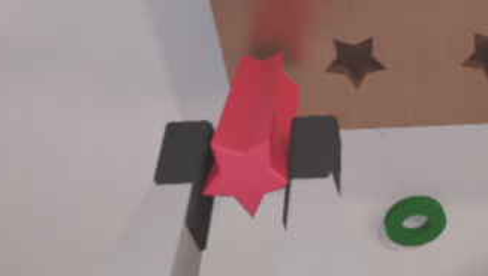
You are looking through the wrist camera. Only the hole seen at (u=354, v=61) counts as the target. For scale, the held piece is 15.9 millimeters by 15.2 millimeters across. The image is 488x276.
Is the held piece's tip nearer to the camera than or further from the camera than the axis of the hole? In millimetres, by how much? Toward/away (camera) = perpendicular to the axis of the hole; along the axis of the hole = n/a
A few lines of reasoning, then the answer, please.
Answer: Tip at x=265, y=78, hole at x=354, y=61
Gap along the axis ≈ 5.2 mm
Pushed straight in, it lands at x=268, y=67
Its miss has a component of 19.7 px further from the camera
Scale that way ≈ 3.3 px/mm
Offset = 19.7 / 3.3 = 6.0 mm
=> Further, 6.0 mm

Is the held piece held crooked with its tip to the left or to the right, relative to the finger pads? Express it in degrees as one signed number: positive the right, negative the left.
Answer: -6

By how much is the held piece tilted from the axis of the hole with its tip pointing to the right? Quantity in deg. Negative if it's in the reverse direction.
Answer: -2

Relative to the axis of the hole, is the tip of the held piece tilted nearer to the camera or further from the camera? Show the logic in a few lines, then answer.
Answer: If it were straight, the held piece would be seen about 35° from end-on
It's seen about 18° from end-on
Its rear end leans 35 - 18 = 17° nearer to the camera, so its tip points further from the camera
=> Further
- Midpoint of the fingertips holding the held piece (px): x=256, y=133
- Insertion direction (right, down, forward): [-0.01, -0.65, 0.76]
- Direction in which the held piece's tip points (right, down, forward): [-0.11, -0.41, 0.90]
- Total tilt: 17°
